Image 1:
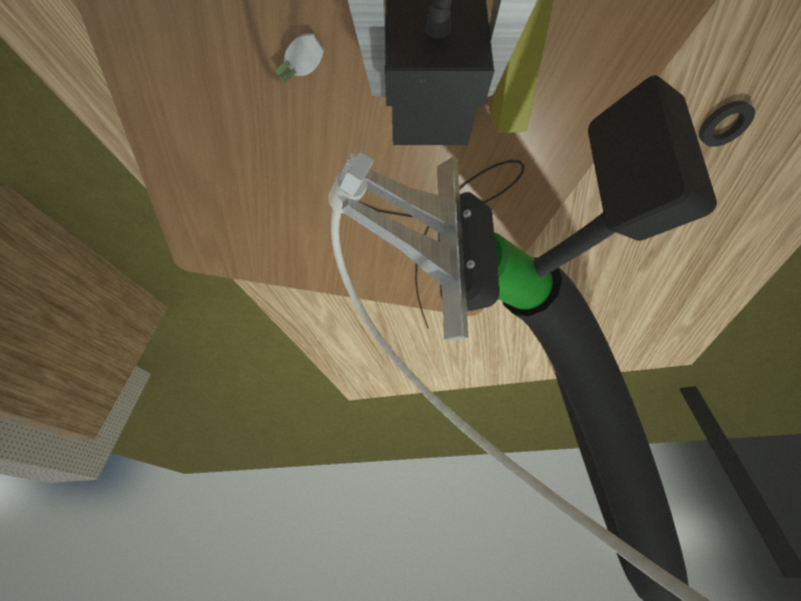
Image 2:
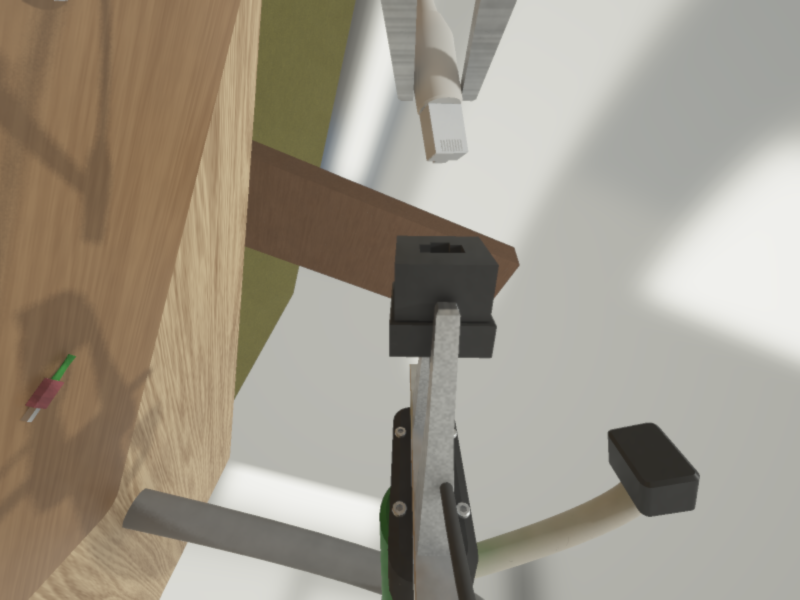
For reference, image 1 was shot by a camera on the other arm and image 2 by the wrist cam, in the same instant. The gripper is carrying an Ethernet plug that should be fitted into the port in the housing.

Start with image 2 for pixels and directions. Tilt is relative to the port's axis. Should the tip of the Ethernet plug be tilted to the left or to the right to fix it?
The tip should be tilted to the left.
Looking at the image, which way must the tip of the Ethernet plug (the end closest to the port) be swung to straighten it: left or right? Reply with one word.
left
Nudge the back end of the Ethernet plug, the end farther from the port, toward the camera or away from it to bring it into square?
Toward the camera
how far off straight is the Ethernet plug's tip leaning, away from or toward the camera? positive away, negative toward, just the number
-21°
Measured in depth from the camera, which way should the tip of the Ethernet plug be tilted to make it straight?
Away from the camera
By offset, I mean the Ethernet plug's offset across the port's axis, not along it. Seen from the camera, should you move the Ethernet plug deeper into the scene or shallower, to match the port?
Shallower
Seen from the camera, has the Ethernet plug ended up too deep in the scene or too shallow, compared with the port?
Too deep
